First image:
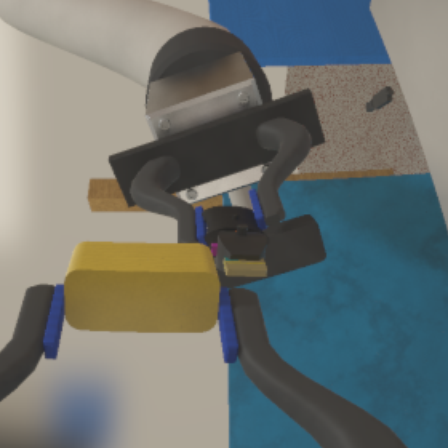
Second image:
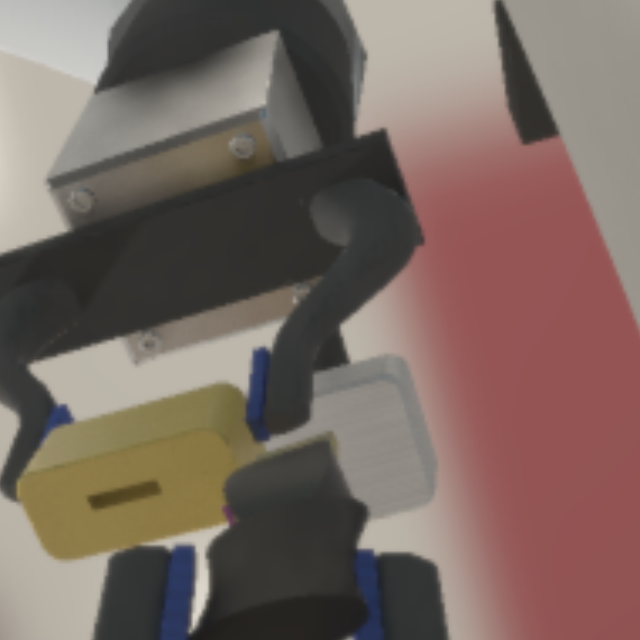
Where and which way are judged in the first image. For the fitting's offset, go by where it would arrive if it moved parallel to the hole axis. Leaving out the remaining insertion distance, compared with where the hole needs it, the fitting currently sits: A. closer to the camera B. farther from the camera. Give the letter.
B
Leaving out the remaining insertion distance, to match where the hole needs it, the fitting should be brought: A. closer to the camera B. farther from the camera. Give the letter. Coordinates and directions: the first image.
A
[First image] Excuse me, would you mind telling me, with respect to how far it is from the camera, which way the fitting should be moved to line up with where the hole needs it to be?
Nearer the camera
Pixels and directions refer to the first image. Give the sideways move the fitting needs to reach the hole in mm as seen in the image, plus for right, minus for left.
-26 mm
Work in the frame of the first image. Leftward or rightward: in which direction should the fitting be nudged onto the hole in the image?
Leftward
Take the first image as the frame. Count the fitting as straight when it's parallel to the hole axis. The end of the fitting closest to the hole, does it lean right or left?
It leans left.
